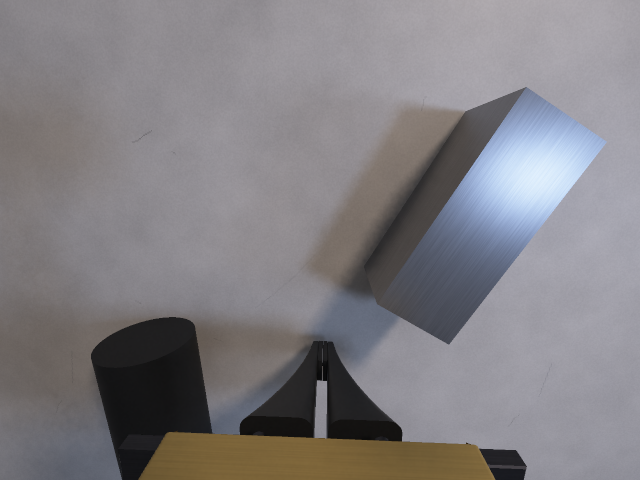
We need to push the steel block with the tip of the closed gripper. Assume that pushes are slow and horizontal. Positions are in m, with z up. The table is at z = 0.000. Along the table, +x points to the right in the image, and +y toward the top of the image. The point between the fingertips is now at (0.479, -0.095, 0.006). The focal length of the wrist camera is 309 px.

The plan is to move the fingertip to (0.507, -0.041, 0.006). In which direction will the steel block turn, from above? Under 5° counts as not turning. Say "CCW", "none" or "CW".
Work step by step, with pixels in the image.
The push goes from (322, 350) to (384, 245).
In the image, it goes mostly up.
The center of mass is at (457, 218). Projected to the push's height, it's at (443, 212).
The push's line passes left of the center of mass.
Pushing up, left of the center of mass, turns it clockwise.
Answer: CW
